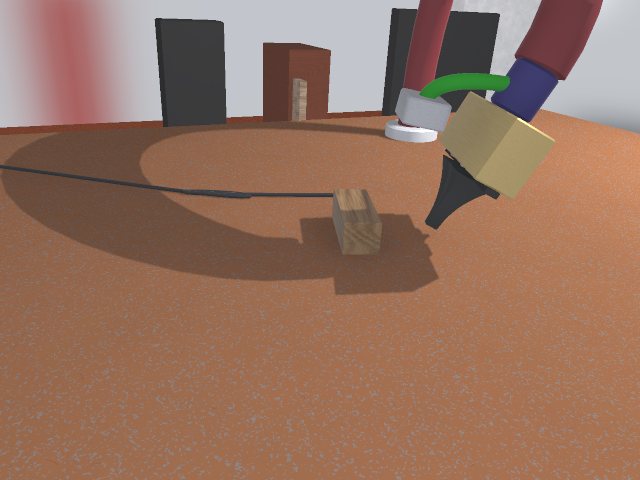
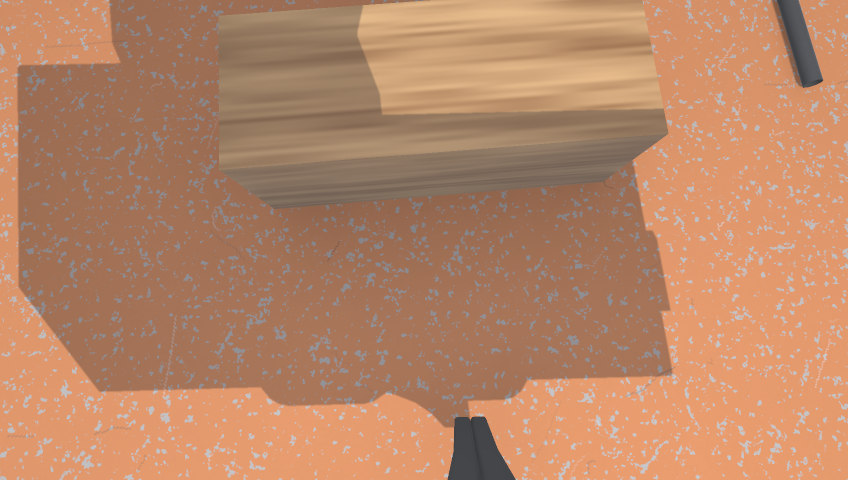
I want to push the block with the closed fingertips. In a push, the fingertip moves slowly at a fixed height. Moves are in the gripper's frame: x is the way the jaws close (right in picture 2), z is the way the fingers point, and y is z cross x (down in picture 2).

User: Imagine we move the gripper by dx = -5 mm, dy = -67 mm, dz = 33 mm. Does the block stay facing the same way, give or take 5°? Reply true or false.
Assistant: true

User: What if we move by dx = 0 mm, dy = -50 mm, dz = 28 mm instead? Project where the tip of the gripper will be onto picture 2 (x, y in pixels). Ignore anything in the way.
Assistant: (458, 196)
